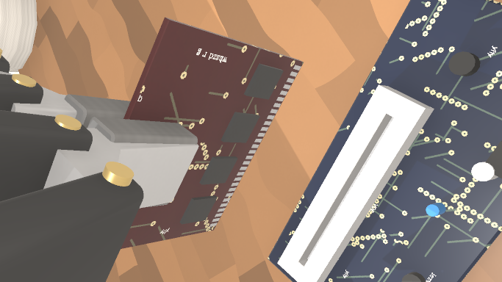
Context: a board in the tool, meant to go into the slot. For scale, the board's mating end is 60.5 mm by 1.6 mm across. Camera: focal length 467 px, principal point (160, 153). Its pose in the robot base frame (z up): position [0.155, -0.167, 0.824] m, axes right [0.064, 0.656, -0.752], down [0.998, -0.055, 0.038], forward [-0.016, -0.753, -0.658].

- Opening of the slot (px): (341, 195)
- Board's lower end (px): (253, 151)
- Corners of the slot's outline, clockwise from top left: (385, 113), (393, 117), (303, 266), (298, 261)
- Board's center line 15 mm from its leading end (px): (225, 151)
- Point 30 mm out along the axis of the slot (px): (291, 205)
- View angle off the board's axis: 32°
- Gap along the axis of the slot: 32.3 mm
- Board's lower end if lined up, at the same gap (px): (286, 206)
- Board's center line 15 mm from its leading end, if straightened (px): (221, 152)
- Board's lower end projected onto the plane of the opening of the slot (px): (310, 148)

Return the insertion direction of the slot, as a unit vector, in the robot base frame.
[0.00, 0.00, -1.00]

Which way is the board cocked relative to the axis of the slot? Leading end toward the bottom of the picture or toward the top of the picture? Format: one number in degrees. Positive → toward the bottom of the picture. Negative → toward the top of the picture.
1

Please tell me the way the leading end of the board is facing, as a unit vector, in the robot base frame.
[0.03, -0.11, -0.99]

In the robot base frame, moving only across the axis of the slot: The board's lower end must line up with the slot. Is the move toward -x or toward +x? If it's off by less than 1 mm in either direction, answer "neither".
+x

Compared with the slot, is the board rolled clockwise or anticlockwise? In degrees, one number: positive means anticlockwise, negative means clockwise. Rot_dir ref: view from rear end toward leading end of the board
0

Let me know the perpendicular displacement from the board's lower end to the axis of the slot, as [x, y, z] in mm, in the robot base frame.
[16.9, 10.5, 0.0]

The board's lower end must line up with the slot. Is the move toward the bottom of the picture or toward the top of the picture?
Down

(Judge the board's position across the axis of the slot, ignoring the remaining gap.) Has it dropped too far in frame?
No

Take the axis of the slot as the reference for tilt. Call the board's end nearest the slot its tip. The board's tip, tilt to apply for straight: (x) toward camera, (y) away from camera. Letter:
x

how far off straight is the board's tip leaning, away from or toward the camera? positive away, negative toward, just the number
+6°

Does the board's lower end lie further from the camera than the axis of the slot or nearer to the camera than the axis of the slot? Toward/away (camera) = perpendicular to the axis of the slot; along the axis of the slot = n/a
Further

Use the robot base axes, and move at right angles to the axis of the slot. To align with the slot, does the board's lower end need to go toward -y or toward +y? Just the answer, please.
+y
